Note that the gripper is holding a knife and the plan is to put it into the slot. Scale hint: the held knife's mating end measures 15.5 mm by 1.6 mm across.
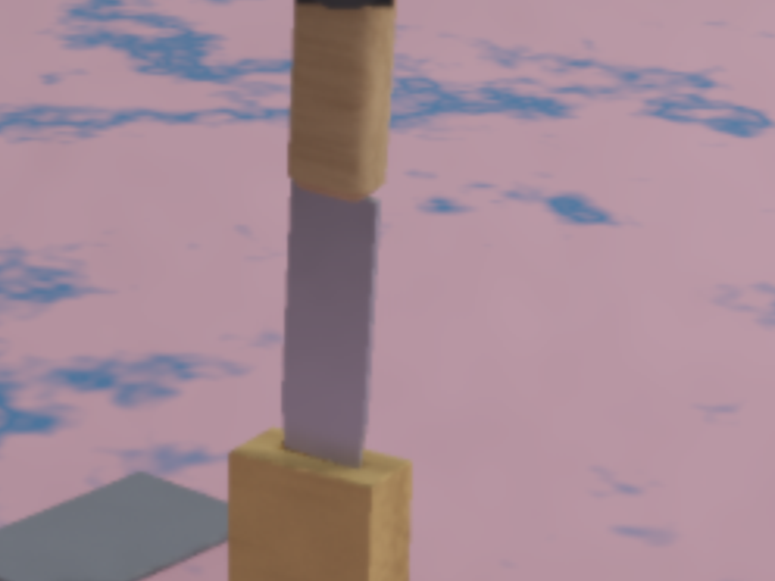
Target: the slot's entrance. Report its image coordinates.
[320, 454]

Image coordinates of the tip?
[322, 457]

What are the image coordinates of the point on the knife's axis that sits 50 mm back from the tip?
[337, 165]

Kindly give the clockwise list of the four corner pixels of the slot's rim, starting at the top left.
[273, 446], [282, 441], [368, 463], [359, 468]

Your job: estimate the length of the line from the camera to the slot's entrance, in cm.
38.9 cm

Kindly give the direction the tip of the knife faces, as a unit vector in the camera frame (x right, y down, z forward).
[-0.06, 0.88, 0.46]

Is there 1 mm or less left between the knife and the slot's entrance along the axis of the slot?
yes

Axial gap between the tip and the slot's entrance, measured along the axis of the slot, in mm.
0.6 mm

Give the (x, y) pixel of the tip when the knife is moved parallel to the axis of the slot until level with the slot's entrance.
[322, 460]

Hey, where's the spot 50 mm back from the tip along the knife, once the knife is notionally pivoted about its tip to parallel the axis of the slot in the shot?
[327, 158]

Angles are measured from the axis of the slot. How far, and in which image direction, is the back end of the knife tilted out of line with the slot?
2° to the right

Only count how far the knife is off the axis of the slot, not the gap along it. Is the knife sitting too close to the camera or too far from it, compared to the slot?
Too close

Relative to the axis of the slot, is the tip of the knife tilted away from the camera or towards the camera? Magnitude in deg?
away, 4°

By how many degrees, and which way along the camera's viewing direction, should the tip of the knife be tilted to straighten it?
4° toward the camera

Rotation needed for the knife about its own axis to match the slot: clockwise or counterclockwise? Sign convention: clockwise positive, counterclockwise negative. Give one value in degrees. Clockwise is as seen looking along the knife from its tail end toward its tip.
0
